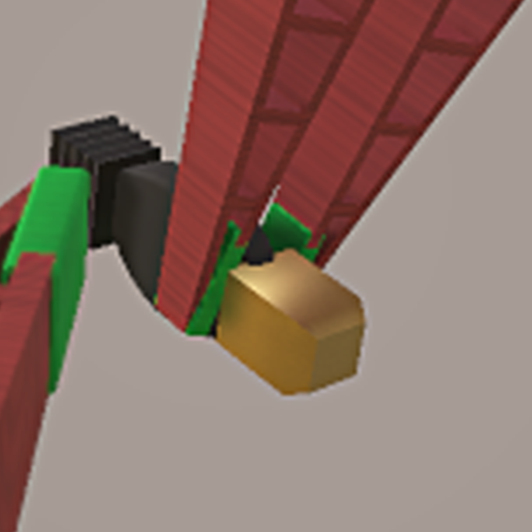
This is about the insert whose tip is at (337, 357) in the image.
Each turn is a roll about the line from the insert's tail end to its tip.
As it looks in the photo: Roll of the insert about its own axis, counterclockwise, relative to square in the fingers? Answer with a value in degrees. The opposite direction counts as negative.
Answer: 17
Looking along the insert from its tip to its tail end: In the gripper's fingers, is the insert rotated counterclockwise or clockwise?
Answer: Counterclockwise
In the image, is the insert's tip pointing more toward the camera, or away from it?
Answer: Toward
